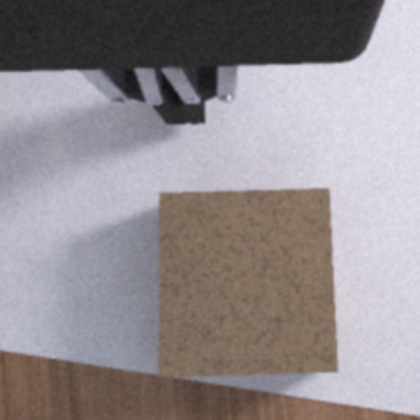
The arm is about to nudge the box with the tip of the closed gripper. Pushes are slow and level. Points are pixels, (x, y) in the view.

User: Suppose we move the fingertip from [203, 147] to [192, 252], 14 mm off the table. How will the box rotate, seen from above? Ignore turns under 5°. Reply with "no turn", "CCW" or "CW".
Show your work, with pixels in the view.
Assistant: In the view, it goes mostly down.
The center of mass is at [247, 281].
The push's line passes left of the center of mass.
Pushing down, left of the center of mass, turns it counterclockwise.
Answer: CCW
